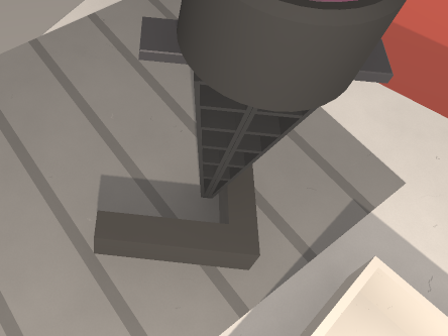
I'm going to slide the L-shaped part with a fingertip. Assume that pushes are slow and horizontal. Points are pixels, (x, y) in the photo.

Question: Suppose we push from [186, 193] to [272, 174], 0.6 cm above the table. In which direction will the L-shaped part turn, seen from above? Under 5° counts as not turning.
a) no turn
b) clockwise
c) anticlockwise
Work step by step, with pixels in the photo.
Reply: In the photo, it goes mostly right.
The center of mass is at [199, 219]. Projected to the push's height, it's at [197, 223].
The push's line passes above the center of mass.
Pushing right, above the center of mass, turns it clockwise.
Answer: b
